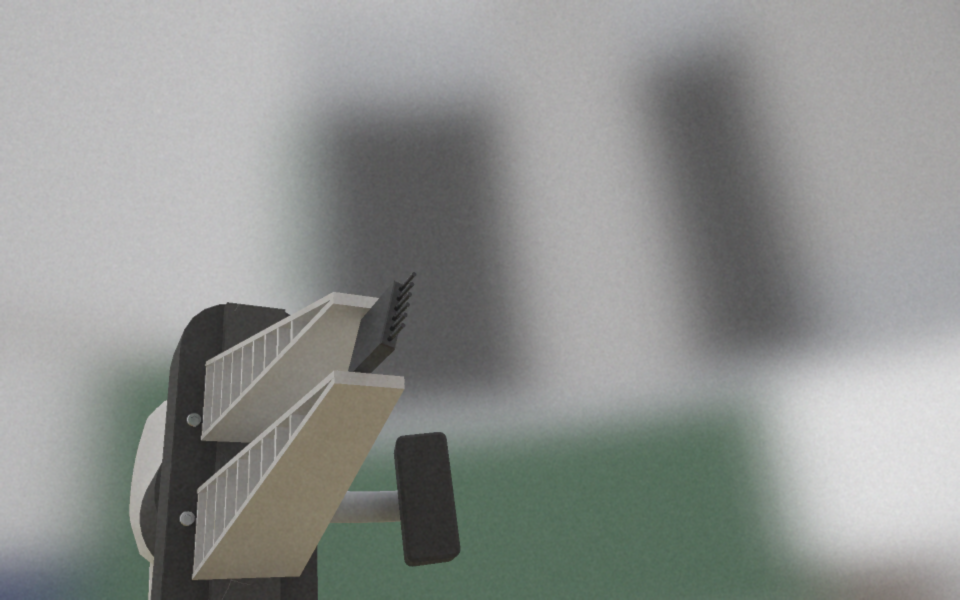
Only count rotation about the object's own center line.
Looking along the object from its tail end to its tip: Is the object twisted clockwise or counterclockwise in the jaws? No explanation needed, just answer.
Counterclockwise
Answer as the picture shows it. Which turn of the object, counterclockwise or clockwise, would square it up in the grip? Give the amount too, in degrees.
Counterclockwise, 15°
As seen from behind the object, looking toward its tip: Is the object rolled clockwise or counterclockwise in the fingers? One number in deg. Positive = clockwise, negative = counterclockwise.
-15
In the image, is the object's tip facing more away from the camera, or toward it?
Toward
